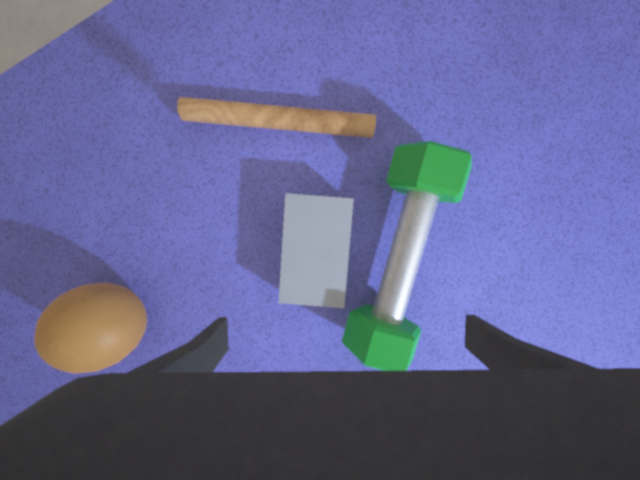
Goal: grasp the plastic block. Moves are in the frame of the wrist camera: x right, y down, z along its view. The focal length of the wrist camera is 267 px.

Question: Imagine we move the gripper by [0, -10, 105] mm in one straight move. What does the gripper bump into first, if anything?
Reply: The dumbbell

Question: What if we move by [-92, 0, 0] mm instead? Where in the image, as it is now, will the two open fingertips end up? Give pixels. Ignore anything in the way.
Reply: [9, 333] and [245, 331]

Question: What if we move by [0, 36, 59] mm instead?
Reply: [259, 358] and [414, 356]

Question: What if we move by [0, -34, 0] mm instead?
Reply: [228, 252] and [464, 249]

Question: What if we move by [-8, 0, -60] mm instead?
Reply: [76, 441] and [592, 437]

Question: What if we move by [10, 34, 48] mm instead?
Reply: [271, 362] and [437, 360]

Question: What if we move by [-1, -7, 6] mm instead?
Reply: [230, 312] and [455, 310]

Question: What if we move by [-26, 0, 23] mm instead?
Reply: [193, 317] and [388, 315]

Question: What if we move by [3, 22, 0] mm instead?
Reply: [234, 386] and [471, 384]
